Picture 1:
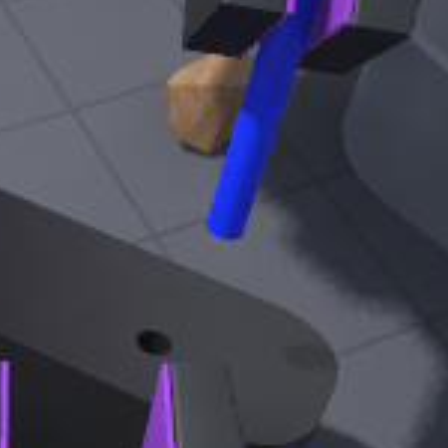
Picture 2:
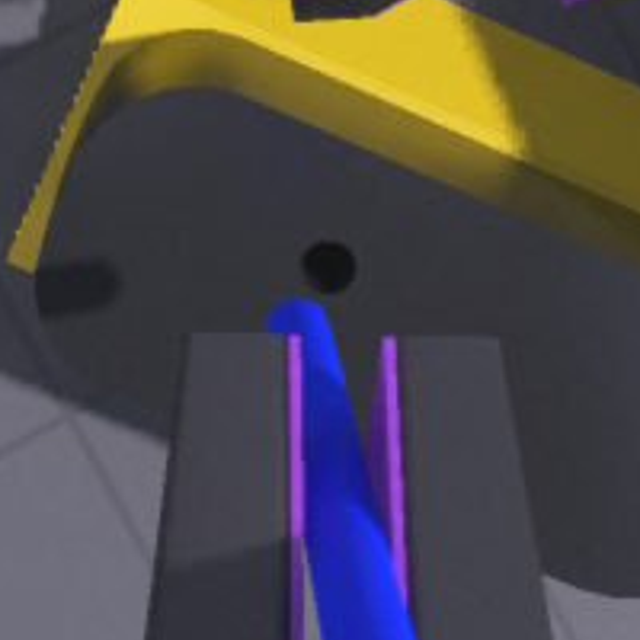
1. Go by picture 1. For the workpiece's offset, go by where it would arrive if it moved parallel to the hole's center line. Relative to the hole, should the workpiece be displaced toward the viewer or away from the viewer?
Away from the viewer
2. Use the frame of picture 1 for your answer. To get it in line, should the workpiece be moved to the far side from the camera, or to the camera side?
To the far side from the camera, 1 mm.
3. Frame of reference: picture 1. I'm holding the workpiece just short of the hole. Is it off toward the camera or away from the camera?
It's off toward the camera.
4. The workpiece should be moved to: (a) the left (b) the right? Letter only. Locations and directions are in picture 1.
a
